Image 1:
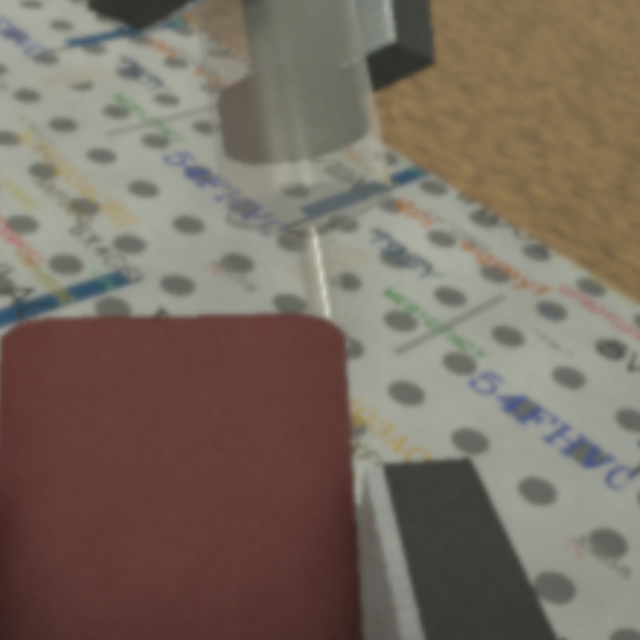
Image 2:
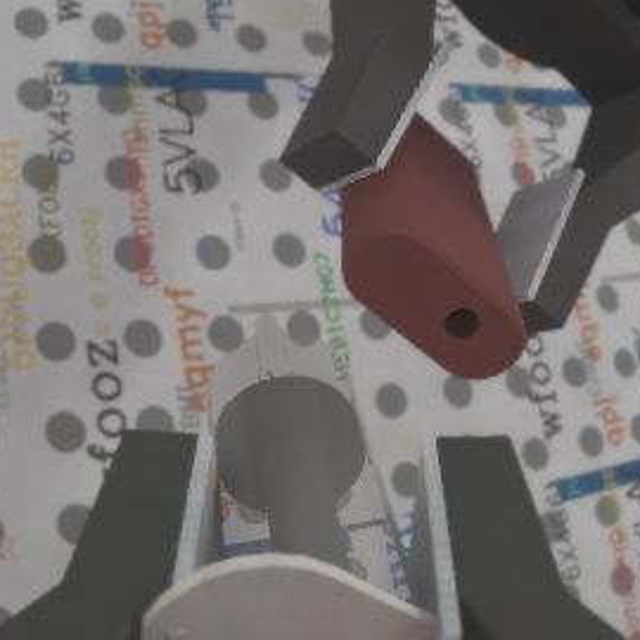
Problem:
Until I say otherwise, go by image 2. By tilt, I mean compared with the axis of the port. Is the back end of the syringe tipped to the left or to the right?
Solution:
right
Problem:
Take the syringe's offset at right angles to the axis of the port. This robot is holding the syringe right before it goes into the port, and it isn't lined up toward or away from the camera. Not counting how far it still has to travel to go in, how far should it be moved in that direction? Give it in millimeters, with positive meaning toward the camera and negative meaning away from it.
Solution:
-3.8 mm
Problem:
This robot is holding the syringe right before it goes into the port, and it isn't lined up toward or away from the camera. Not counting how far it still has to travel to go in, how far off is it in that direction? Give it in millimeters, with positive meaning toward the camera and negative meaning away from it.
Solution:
+3.8 mm
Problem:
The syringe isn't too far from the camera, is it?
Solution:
No, it isn't.
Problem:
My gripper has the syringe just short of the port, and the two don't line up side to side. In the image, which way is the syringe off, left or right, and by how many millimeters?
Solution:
Left, 28.6 mm
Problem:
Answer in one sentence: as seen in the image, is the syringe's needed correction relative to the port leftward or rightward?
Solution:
Its needed correction is rightward.
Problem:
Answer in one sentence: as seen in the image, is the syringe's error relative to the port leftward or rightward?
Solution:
Its error is leftward.
